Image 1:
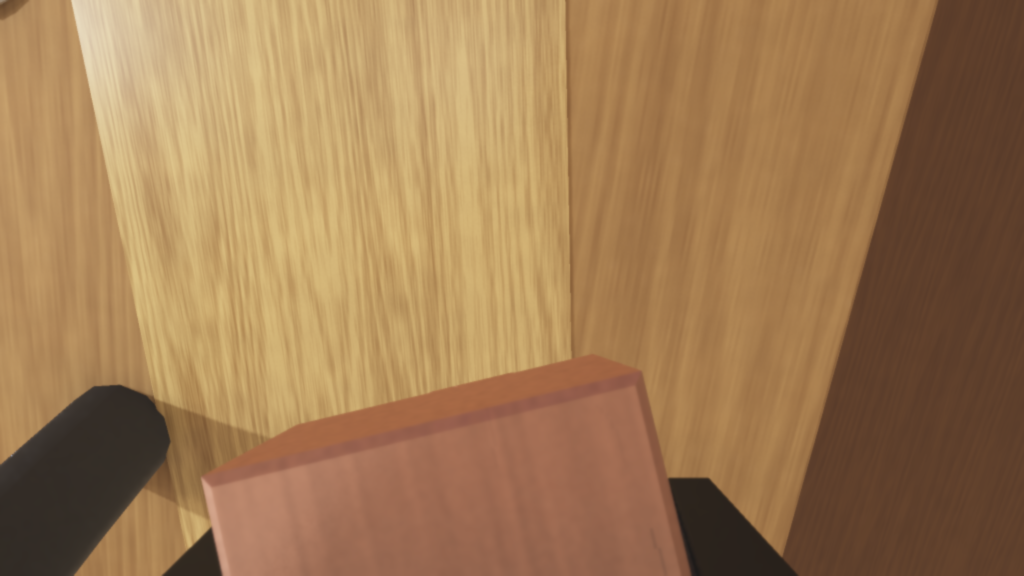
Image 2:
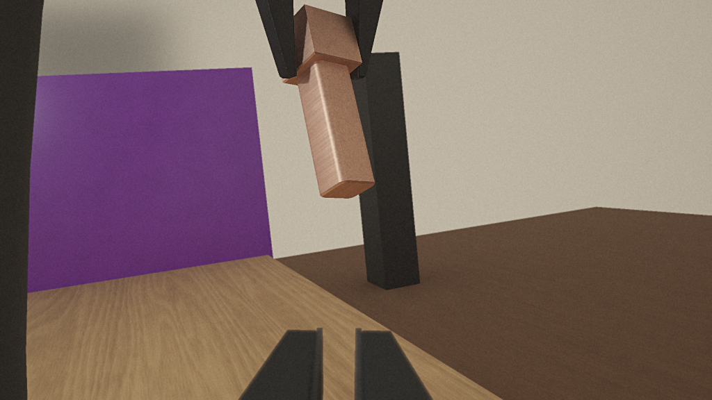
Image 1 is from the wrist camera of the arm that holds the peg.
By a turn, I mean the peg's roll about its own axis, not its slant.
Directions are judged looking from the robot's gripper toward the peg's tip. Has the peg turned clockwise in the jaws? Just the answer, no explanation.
No

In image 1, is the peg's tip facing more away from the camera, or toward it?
Away

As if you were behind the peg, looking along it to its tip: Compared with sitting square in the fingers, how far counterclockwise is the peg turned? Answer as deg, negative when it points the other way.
14
